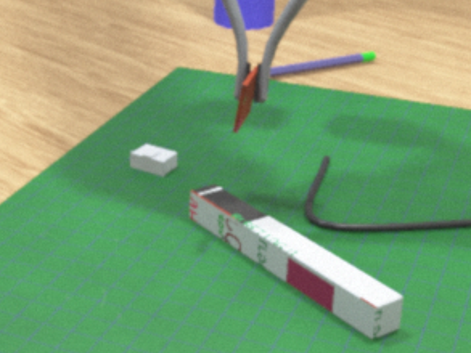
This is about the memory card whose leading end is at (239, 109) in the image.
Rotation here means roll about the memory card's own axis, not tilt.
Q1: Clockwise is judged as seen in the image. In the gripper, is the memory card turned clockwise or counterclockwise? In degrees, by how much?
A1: clockwise, 8 degrees
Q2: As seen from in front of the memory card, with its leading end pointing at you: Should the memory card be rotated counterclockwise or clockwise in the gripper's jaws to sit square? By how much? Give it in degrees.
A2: counterclockwise, 8 degrees
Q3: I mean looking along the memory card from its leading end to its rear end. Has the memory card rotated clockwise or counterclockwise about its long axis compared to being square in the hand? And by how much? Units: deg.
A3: clockwise, 8 degrees
